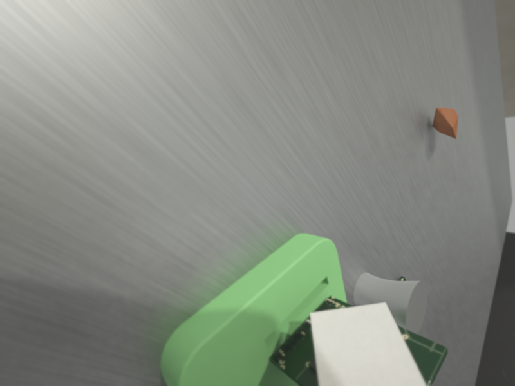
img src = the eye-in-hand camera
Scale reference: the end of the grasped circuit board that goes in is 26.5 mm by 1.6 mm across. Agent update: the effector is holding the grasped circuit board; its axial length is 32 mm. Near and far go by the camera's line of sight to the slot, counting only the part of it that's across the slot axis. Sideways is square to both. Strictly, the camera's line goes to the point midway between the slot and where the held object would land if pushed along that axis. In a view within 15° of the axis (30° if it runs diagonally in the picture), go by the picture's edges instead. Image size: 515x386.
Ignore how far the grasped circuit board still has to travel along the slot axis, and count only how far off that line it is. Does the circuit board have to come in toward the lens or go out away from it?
in
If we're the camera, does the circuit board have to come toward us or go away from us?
toward us
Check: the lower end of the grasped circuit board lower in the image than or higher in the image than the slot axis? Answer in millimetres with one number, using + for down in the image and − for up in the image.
3.6
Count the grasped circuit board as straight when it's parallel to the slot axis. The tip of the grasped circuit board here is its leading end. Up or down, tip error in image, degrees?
Up 2°
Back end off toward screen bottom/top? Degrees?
Toward screen bottom, 2°
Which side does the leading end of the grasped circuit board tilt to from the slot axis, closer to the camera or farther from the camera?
Farther
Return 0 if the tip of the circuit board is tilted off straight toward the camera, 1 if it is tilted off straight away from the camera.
1
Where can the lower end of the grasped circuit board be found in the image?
(302, 325)
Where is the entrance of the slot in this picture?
(300, 309)
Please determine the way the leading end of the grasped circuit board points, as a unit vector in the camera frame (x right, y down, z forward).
[-0.63, -0.08, 0.77]
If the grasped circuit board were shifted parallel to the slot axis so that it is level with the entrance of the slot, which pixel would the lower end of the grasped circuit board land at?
(300, 324)
